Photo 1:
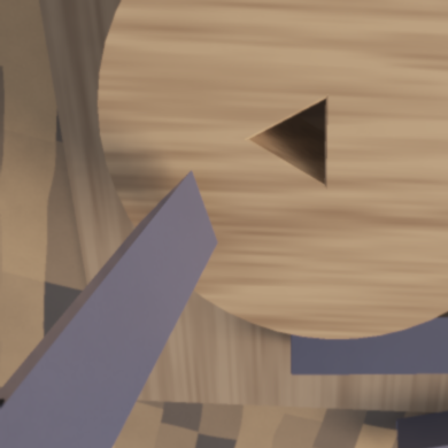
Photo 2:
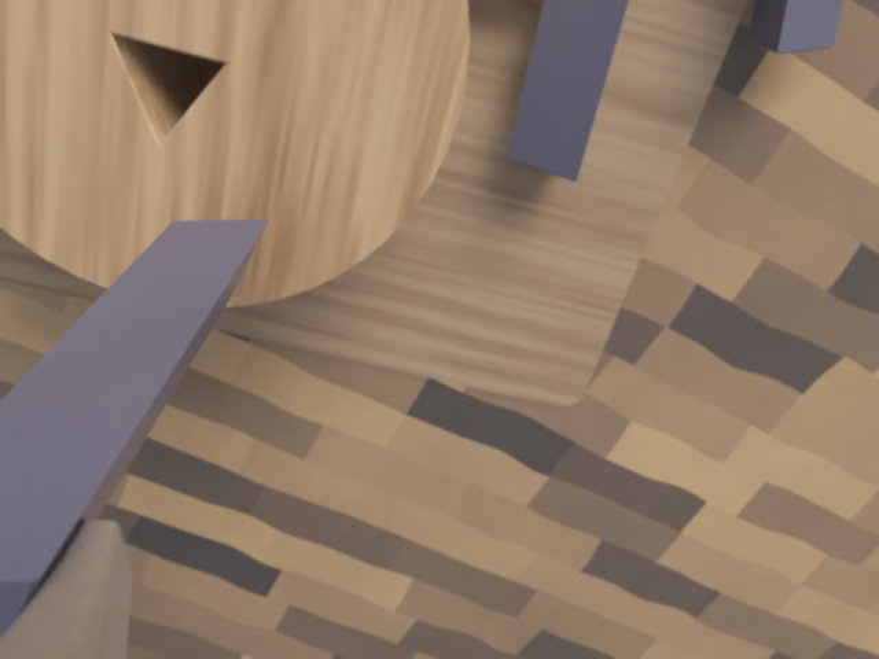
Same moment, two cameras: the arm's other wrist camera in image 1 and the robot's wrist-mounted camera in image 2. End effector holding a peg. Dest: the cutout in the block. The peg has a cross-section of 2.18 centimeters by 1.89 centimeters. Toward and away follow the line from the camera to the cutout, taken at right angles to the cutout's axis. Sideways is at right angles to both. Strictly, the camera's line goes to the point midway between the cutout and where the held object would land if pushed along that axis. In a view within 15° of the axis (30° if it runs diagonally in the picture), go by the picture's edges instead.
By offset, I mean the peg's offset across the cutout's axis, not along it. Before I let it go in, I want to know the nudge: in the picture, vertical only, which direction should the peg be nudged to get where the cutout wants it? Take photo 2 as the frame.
Up
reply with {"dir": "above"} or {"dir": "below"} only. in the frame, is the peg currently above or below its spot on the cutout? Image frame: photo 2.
{"dir": "below"}
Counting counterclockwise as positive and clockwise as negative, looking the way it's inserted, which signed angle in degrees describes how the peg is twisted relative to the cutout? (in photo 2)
15°
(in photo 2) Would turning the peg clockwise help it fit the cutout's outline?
Yes.
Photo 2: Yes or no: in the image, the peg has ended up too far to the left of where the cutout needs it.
No
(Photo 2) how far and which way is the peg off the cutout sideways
10.4 mm right
